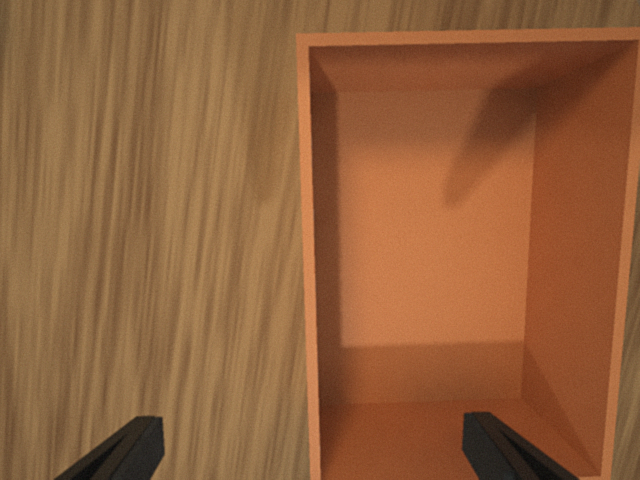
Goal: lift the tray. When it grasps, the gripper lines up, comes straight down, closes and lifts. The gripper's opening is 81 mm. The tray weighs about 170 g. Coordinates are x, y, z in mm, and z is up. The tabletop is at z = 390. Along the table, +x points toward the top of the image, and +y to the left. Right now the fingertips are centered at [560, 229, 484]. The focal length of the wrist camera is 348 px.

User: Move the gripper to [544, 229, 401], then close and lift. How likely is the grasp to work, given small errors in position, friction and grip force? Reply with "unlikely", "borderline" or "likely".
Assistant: likely

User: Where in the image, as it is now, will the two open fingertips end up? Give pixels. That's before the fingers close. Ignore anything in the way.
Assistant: [235, 353] and [392, 352]

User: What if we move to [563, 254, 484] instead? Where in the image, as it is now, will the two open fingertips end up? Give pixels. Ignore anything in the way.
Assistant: [71, 423] and [370, 419]
